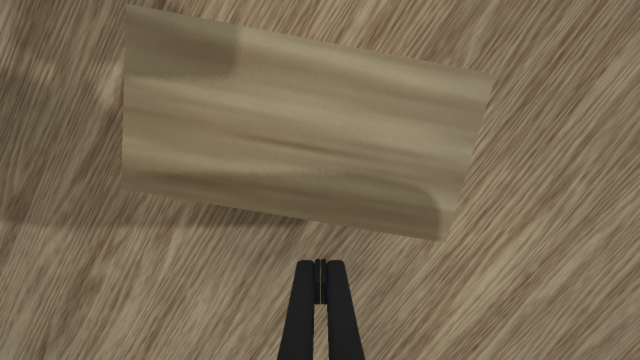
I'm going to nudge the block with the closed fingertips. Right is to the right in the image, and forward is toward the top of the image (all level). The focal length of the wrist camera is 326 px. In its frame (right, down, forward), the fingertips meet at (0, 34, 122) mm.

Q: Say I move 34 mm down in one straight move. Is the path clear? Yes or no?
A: Yes
